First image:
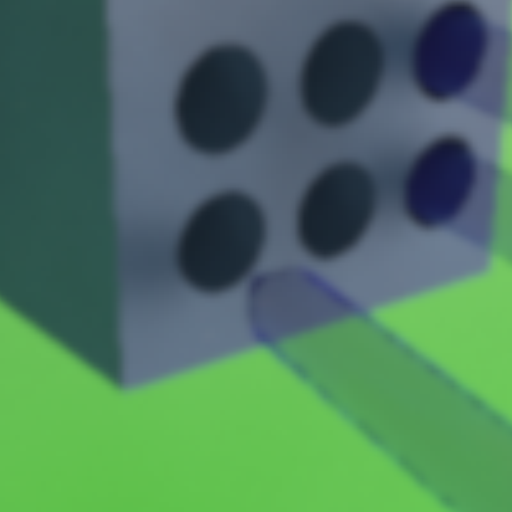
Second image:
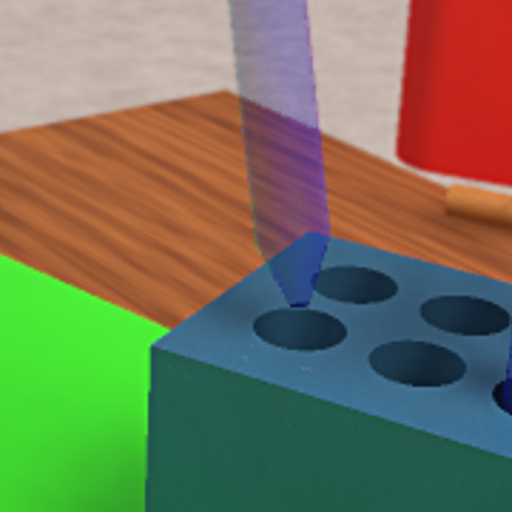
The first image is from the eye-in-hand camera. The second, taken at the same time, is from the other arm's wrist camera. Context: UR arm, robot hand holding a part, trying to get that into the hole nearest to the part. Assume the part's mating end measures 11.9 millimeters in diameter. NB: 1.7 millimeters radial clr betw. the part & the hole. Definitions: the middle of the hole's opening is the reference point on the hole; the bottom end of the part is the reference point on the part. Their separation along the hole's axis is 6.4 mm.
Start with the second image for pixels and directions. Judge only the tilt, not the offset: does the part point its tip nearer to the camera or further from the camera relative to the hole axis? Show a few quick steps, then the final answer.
If it were straight, the part would be seen about 64° from end-on
It's seen about 76° from end-on
Its rear end leans 76 - 64 = 12° further from the camera, so its tip points nearer to the camera
Answer: Nearer
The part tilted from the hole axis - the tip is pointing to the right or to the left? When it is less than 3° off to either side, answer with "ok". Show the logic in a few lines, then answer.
Tip at [299, 305]
30 mm back along its center line: [279, 117]
If it were straight, that would be at [312, 125]
The difference has a component of 34.2 px to the left
At about 6.58 px/mm, that's 34.2 / 6.58 = 5.2 mm
Its rear end leans asin(5.2 / 30) = 10° that way, so its tip points to the right
Answer: Right
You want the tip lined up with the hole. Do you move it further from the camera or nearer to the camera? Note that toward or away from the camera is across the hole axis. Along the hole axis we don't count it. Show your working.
The second image: tip at [299, 305], hole at [300, 328]
The first image: tip at [259, 284], hole at [222, 242]
Let g be the gap along the axis, d the offset away from the second image's camera, and s the offset to the right in the second image
s ≈ -0.4 mm
In the second image it looks 3.7 mm out along the axis: 0.89 g + 0.45 d = 3.7
In the first image it looks 7.2 mm out along the axis: 0.67 g - 0.66 d + 0.33 s = 7.2
Solving: g = 6.5 mm, d = -4.6 mm
Answer: Further
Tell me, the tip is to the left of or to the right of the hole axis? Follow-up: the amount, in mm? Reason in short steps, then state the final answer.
Tip at [299, 305], hole at [300, 328]
Gap along the axis ≈ 6.4 mm
Pushed straight in, it lands at [296, 341]
Its miss has a component of 2.4 px to the left
Scale that way ≈ 6.23 px/mm
Offset = 2.4 / 6.23 = 0.4 mm
Answer: 0.4 mm left
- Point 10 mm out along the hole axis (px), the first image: [266, 268]
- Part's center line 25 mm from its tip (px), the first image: [335, 347]
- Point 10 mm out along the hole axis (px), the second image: [304, 272]
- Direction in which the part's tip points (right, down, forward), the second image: [0.11, 0.98, 0.17]
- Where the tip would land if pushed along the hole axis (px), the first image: [231, 268]
